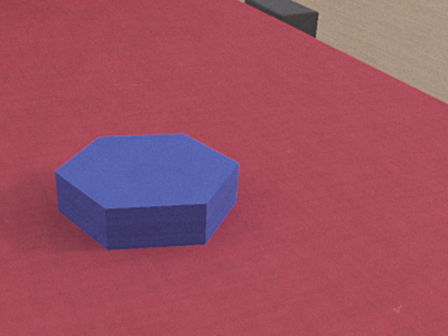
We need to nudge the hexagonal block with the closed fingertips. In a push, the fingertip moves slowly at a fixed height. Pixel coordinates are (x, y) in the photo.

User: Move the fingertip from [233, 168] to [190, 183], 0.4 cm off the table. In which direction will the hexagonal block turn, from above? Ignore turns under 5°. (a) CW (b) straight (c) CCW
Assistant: b
